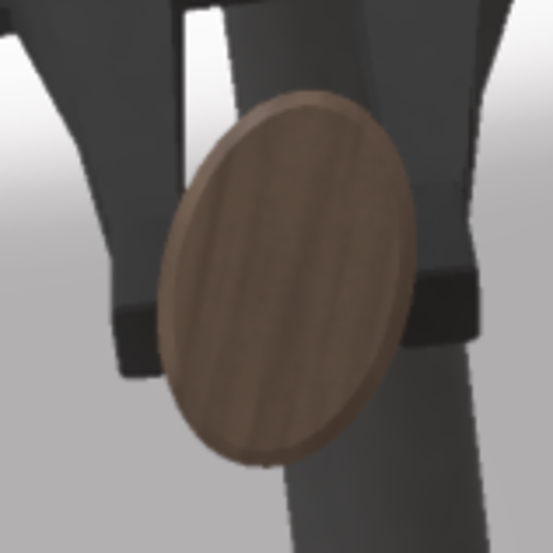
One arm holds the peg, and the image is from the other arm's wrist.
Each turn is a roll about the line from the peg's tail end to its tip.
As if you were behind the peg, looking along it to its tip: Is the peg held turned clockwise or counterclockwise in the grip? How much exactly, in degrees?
Counterclockwise, 17°
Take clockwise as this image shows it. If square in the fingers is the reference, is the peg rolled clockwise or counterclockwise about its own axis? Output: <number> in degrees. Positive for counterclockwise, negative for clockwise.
-17
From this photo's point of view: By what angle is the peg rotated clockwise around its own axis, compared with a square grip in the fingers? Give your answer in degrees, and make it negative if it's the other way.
17
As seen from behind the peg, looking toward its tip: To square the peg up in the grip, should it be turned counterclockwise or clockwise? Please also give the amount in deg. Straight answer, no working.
Clockwise, 17°
